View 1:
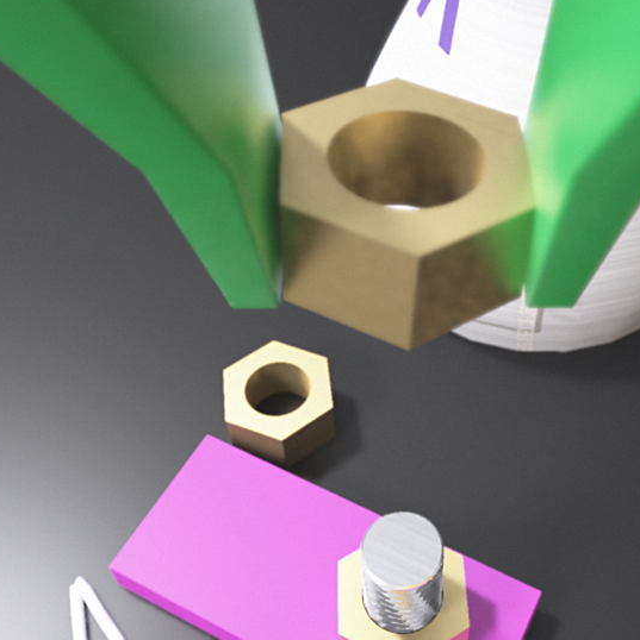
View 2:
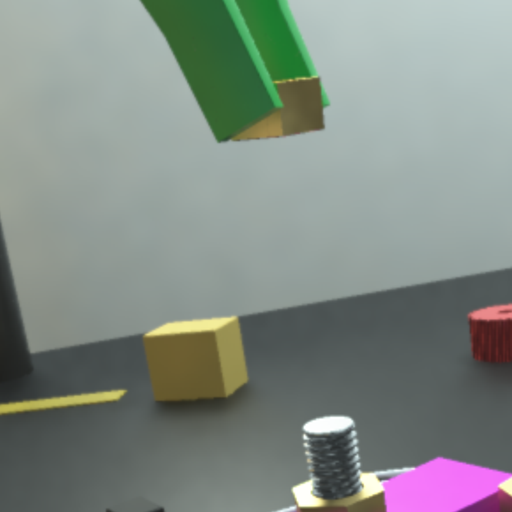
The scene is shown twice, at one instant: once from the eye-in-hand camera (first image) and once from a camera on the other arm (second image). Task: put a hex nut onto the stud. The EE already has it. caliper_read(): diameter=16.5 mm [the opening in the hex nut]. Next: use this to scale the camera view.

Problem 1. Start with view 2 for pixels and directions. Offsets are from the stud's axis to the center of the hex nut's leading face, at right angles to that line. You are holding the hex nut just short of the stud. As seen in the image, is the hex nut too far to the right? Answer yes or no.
No

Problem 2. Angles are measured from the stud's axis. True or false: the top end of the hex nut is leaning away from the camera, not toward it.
False

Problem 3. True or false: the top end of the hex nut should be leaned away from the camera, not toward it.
True

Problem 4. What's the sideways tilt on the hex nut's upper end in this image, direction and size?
Right, 2°

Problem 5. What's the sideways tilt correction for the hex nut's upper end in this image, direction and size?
Left, 2°

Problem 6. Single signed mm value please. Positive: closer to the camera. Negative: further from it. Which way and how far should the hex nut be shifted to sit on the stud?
2.0

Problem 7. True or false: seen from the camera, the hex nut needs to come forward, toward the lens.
True

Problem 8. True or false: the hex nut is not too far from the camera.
False
